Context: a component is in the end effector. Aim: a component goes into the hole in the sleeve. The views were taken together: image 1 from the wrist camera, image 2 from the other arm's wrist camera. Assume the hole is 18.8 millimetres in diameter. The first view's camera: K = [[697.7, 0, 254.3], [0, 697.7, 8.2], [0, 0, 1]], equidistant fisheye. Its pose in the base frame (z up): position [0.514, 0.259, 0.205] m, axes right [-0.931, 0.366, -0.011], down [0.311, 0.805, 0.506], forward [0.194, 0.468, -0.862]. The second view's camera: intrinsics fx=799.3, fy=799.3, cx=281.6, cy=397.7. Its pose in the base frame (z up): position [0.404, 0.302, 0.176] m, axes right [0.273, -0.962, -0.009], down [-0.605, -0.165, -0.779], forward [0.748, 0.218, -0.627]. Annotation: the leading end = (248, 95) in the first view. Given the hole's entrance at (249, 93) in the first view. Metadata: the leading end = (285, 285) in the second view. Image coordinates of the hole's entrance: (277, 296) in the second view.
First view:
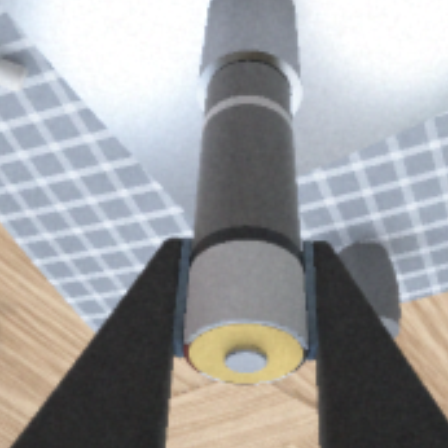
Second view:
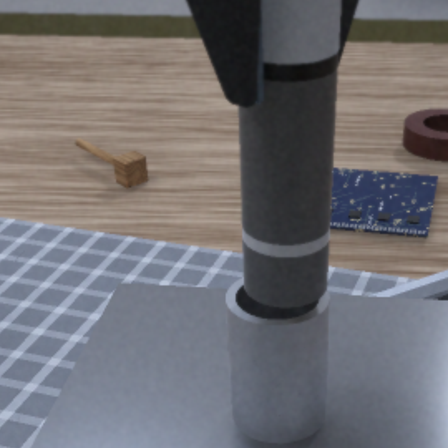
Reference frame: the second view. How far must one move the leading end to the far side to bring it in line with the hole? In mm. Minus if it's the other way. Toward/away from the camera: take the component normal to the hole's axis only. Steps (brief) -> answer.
The second view: leading end at (285, 285), hole at (277, 296)
The first view: leading end at (248, 95), hole at (249, 93)
Let g be the gap along the axis, d the offset away from the second view's camera, and s the offset to the right in the second view
s ≈ 1.8 mm
In the second view it looks 2.3 mm out along the axis: 0.85 g + 0.52 d = 2.3
In the first view it looks -0.3 mm across the axis (right is positive): -0.78 d - 0.63 s = -0.3
Solving: g = 3.4 mm, d = -1.1 mm
So: 1.1
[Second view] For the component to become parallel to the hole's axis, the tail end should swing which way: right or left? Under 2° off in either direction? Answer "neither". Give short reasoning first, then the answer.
Leading end at (285, 285)
50 mm back along its center line: (287, 46)
If it were straight, that would be at (283, 44)
The difference has a component of 3.7 px right
At about 5.59 px/mm, that's 3.7 / 5.59 = 0.7 mm
Its tail end leans asin(0.7 / 50) = 1° that way, so its leading end points left
So: neither
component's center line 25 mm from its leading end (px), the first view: (247, 174)
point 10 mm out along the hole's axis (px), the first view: (248, 122)
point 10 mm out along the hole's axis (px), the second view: (277, 256)
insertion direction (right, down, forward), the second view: [0.01, 0.78, 0.63]
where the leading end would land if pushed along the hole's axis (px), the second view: (285, 299)
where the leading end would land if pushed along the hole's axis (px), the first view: (248, 86)
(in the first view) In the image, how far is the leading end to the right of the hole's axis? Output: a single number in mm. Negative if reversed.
-0.3
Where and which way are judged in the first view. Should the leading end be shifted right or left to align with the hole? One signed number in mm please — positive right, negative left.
0.3
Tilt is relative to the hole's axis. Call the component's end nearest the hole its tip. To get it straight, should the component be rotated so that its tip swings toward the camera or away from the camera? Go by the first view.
Toward the camera
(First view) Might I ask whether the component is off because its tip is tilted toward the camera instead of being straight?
No
